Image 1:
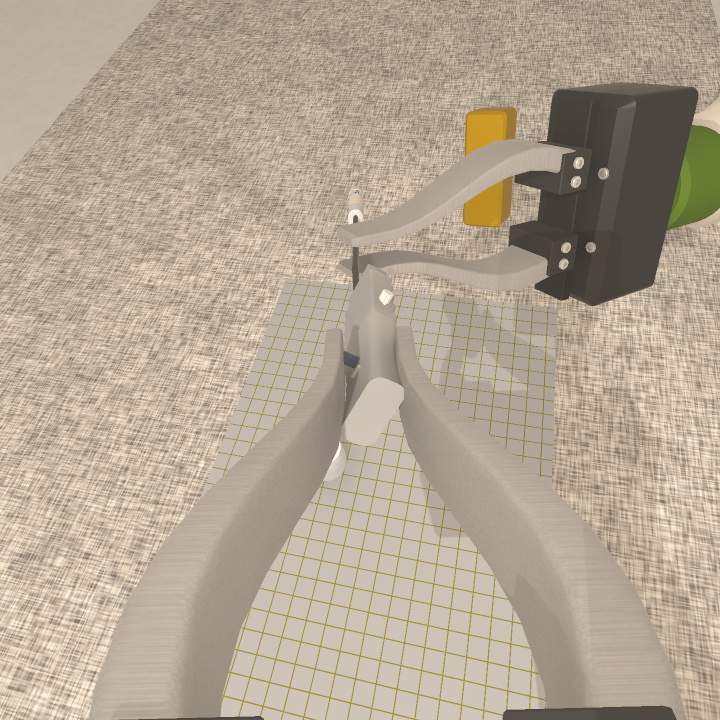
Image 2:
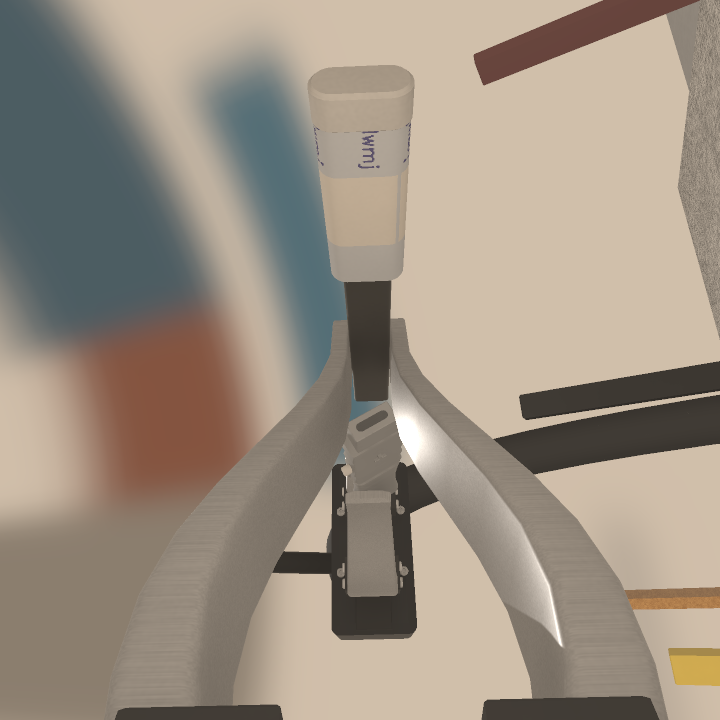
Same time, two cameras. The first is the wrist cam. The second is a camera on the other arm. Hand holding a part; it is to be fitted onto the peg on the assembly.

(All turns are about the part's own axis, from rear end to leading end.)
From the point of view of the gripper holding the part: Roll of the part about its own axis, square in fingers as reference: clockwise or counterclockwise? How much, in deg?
clockwise, 29.2°
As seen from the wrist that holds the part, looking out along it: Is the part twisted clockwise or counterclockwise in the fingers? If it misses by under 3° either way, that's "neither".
clockwise
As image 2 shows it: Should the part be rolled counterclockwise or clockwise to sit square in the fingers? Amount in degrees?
clockwise, 29.2°
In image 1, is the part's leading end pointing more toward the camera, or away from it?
away
